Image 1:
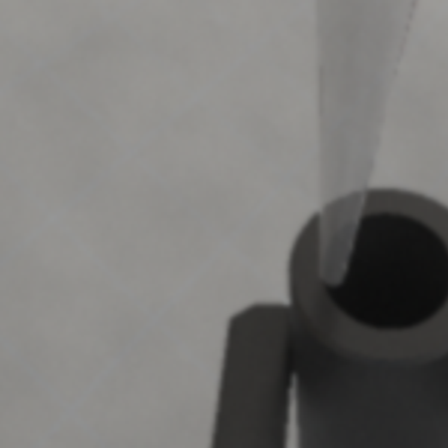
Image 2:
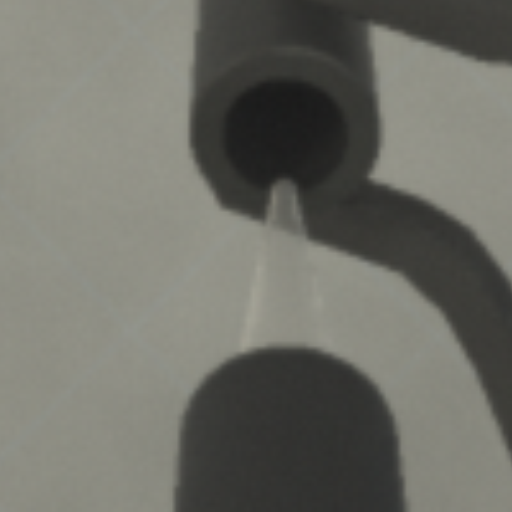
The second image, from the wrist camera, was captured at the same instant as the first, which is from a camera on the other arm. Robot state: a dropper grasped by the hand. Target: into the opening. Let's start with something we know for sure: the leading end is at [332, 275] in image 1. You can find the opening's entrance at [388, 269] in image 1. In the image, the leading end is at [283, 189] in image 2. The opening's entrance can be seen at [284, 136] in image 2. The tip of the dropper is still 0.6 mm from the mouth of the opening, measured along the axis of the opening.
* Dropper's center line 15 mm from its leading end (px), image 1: [348, 145]
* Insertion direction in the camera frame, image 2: [0.11, -0.33, 0.94]
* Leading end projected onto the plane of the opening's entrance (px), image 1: [332, 280]
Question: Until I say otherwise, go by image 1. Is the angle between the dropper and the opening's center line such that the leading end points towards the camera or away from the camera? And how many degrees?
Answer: 1° towards
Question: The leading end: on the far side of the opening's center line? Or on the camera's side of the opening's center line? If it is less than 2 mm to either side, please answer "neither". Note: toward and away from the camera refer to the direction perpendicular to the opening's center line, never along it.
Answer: neither
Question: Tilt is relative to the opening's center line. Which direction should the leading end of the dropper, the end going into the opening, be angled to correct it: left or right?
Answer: right
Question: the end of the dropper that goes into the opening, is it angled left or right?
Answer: left
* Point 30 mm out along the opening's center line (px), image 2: [288, 330]
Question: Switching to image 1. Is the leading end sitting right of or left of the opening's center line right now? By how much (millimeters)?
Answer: 4 mm left
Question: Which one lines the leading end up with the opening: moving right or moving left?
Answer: Right
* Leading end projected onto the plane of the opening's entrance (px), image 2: [283, 185]
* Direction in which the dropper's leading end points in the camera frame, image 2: [0.11, -0.25, 0.96]
